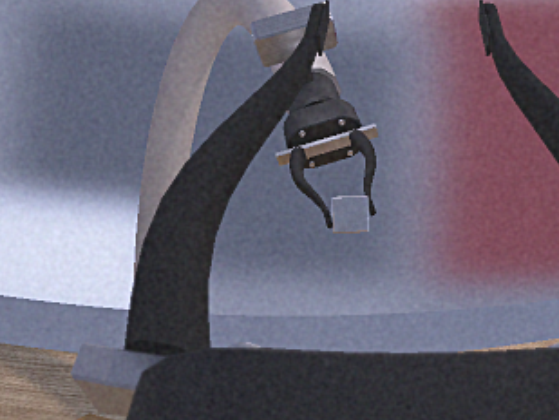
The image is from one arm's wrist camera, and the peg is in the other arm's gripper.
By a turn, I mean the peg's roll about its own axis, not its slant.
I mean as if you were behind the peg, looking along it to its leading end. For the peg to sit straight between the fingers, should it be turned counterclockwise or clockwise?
Clockwise

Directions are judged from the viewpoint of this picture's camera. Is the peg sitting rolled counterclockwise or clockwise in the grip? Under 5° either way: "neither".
Clockwise

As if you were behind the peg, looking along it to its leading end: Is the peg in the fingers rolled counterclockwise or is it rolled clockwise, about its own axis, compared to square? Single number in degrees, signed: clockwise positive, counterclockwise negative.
-16
